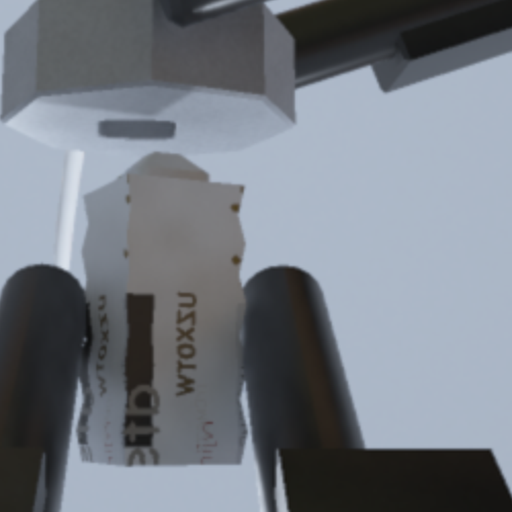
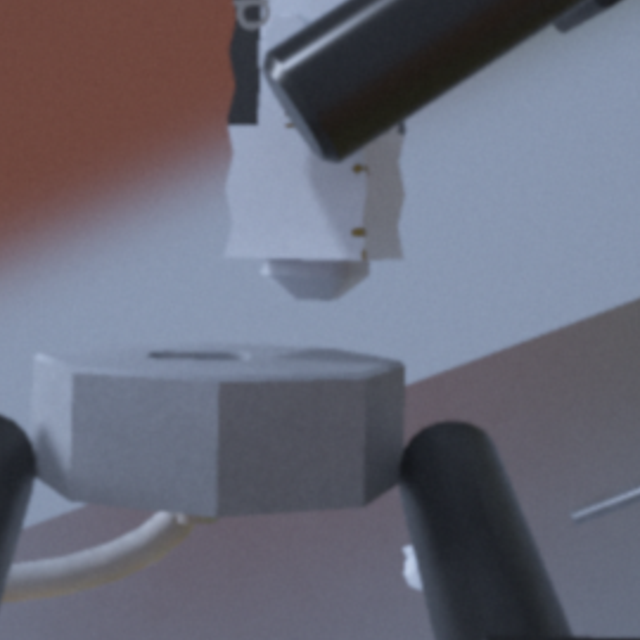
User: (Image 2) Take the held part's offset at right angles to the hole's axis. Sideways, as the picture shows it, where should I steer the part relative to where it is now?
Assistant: Further left
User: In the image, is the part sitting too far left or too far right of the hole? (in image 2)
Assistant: Right
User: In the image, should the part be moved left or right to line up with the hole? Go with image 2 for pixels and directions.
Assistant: Left
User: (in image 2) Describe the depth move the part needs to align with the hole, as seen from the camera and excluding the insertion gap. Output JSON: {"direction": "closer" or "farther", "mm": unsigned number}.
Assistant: {"direction": "farther", "mm": 3.5}
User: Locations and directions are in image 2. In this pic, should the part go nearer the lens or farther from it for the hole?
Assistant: Farther
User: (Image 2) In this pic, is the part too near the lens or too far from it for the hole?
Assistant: Too near
